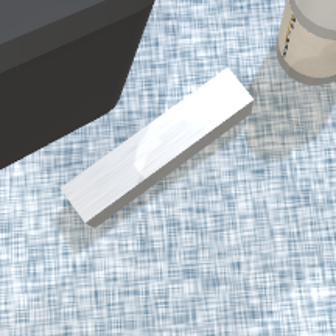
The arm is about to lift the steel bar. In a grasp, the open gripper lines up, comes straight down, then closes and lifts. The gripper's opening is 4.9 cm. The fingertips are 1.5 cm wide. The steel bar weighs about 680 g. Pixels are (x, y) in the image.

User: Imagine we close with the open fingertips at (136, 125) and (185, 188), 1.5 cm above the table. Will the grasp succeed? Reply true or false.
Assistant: true
